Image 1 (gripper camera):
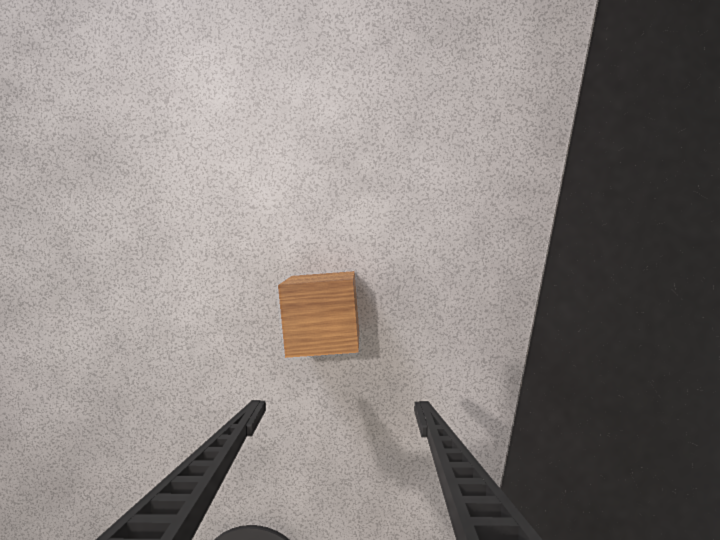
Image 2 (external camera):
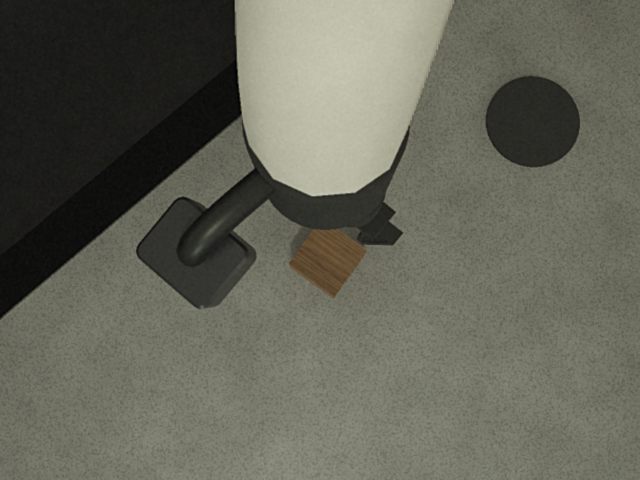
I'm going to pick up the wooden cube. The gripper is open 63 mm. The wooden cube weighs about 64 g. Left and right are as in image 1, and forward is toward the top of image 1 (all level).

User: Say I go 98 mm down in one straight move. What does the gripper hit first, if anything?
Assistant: The wooden cube
